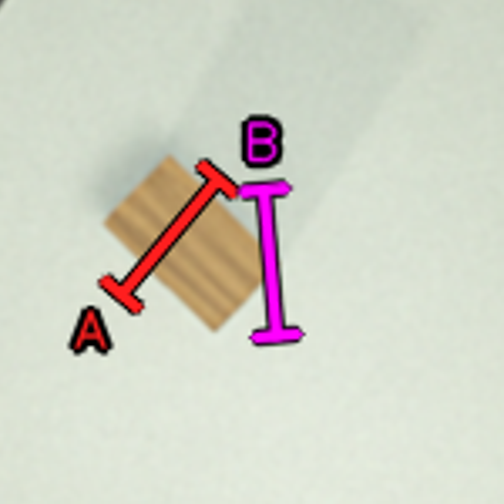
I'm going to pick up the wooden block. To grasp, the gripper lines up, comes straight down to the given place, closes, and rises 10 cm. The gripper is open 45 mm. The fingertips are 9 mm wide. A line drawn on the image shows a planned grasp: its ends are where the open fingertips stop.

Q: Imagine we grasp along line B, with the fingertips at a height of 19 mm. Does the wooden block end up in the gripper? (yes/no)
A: no
